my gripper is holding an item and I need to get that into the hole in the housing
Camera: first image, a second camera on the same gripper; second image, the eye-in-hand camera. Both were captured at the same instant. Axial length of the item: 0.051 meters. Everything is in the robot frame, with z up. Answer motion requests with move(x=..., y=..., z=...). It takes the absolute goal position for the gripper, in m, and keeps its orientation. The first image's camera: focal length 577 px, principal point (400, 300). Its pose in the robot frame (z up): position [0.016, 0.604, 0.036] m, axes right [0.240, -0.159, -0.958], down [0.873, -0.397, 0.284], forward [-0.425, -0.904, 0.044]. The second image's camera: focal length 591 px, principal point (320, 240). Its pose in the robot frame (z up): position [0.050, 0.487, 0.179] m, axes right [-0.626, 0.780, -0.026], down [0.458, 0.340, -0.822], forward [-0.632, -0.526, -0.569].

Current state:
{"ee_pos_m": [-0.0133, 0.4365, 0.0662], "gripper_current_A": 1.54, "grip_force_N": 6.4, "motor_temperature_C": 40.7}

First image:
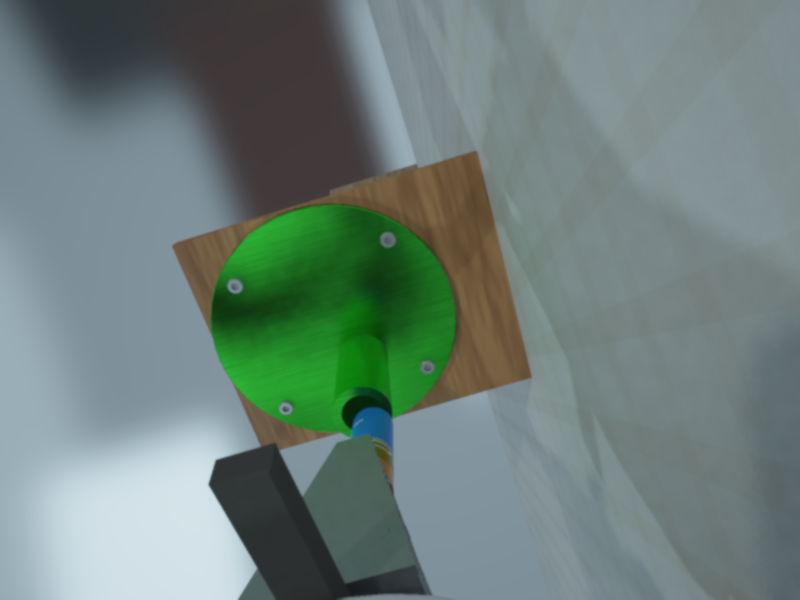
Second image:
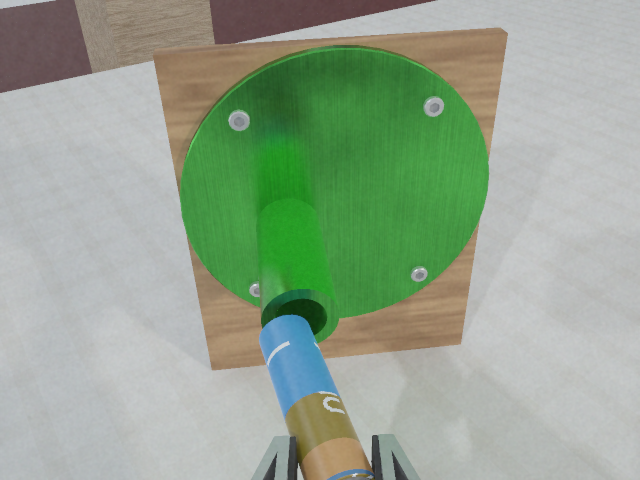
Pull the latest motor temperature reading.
40.7 C
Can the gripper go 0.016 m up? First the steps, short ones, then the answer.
Now at [-0.0133, 0.4365, 0.0662]
Move by [0.0000, 0.0000, 0.0160]
x: -0.0133 + 0.0000 = -0.0133
y: 0.4365 + 0.0000 = 0.4365
z: 0.0662 + 0.0160 = 0.0822
So: move(x=-0.0133, y=0.4365, z=0.0822)
